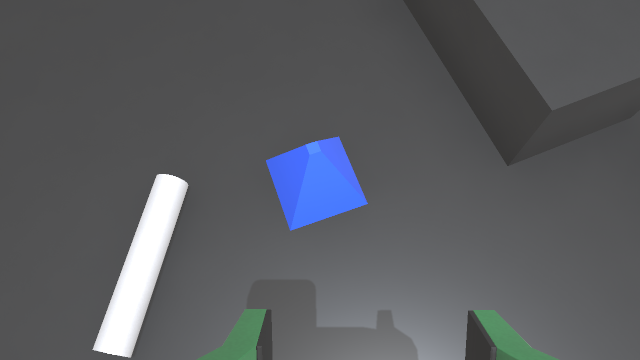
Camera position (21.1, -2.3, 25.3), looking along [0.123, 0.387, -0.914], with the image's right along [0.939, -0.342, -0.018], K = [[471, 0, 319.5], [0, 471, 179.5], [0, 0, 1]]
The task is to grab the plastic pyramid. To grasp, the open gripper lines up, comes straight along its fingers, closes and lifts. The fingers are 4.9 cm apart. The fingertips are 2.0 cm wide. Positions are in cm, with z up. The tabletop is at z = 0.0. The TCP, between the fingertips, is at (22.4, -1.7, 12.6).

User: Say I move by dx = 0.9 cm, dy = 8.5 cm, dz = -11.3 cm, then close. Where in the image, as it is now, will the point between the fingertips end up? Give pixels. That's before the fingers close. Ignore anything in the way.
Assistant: (308, 202)

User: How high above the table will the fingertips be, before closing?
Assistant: 1.3 cm

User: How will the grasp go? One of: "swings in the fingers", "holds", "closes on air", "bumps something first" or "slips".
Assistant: slips
